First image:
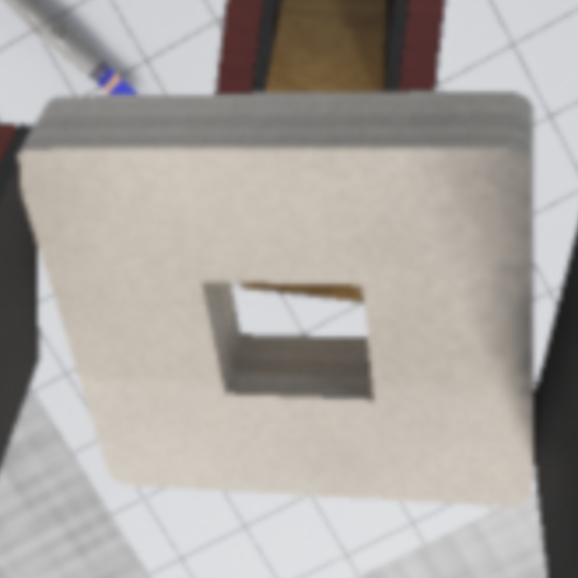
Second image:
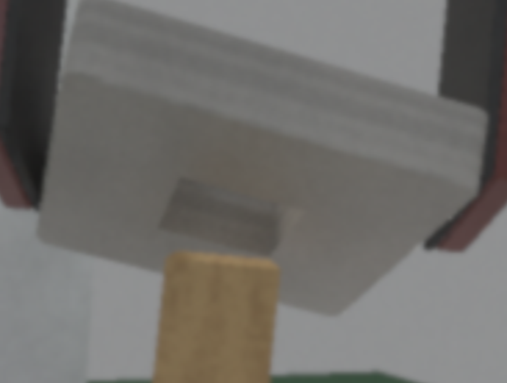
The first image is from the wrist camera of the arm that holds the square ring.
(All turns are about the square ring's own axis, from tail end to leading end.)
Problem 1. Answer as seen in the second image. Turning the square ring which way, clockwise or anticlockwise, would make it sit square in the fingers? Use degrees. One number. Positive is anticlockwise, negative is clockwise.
11
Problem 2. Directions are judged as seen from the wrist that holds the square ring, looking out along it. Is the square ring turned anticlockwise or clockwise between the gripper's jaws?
Anticlockwise
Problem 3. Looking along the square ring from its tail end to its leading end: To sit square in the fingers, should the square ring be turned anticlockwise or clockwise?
Clockwise
